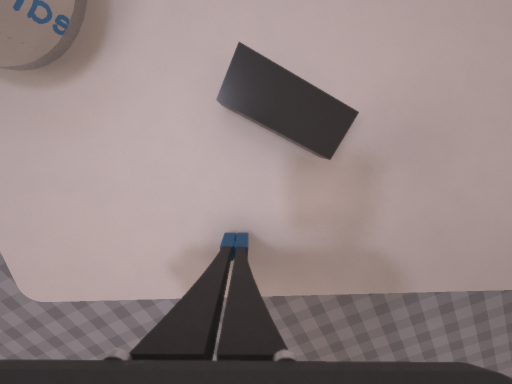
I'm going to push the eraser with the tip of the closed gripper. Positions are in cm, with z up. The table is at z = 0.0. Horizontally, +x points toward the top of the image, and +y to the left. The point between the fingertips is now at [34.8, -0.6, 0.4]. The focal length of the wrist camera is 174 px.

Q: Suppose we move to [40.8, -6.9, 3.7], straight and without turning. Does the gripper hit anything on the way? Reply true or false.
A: false
